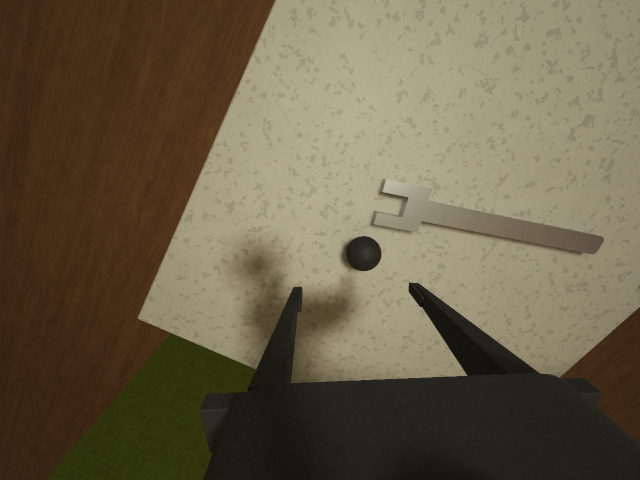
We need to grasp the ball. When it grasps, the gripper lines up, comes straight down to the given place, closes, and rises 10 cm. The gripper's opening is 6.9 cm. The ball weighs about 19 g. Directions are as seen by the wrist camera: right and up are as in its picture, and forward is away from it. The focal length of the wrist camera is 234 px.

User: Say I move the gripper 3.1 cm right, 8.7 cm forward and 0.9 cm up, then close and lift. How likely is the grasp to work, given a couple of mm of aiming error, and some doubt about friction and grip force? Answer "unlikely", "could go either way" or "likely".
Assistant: unlikely
